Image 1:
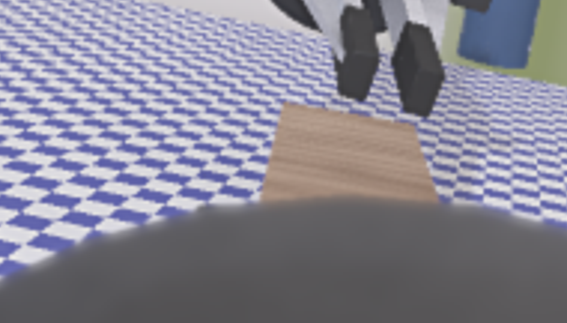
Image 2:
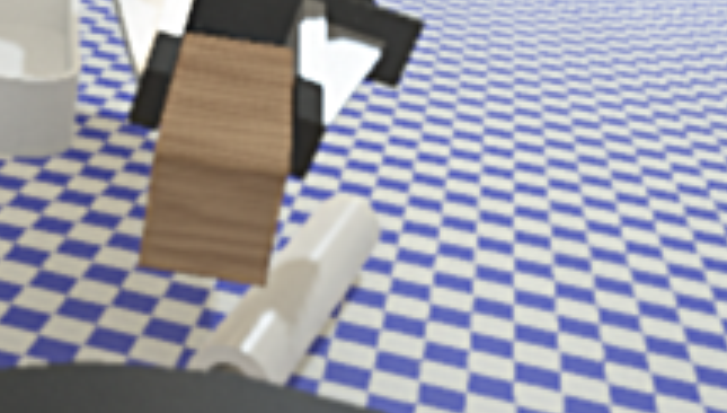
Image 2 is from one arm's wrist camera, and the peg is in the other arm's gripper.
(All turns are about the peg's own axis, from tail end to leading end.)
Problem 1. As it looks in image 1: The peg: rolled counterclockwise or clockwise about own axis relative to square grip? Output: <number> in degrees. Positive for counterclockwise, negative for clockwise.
-10
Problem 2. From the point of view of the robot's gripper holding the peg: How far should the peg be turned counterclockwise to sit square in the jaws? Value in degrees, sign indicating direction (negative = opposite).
10
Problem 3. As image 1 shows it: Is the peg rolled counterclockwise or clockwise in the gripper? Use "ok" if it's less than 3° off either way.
clockwise
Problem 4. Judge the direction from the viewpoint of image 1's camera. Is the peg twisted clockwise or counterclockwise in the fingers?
clockwise
